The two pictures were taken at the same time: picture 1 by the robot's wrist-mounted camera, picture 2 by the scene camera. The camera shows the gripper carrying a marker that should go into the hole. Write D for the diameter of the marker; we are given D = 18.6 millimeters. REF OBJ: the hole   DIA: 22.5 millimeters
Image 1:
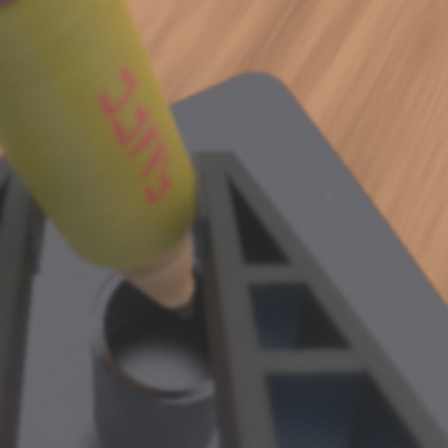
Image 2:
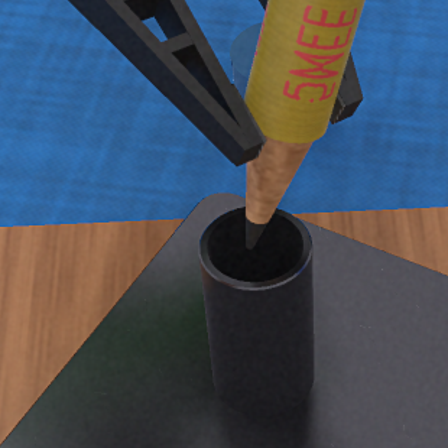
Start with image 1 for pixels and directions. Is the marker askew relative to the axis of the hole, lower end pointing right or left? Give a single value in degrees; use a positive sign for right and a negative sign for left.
16

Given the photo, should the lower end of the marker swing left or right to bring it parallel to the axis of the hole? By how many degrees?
Left, 16°

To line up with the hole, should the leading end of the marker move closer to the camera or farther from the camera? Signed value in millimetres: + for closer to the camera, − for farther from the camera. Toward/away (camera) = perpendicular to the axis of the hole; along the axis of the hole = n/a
1

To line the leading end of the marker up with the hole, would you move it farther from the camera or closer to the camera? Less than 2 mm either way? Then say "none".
none
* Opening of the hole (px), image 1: x=172, y=324
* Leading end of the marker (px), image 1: x=186, y=313
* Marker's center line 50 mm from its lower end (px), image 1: x=97, y=147
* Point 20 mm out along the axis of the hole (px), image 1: x=181, y=272
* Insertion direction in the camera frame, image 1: [-0.02, 0.48, 0.88]
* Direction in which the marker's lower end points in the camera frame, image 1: [0.27, 0.48, 0.84]
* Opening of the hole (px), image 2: x=255, y=245
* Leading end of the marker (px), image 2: x=249, y=246
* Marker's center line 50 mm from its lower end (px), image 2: x=298, y=65
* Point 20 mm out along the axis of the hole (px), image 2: x=251, y=184
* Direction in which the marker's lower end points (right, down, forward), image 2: [-0.26, 0.73, 0.63]
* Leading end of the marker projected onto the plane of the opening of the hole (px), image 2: x=249, y=252
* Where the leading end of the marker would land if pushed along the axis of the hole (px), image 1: x=185, y=318

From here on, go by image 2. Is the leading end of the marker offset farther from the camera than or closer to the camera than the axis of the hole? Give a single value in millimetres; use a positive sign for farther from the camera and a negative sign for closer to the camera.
-2

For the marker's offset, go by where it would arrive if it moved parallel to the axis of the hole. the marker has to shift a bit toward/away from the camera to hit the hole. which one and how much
away, 2 mm
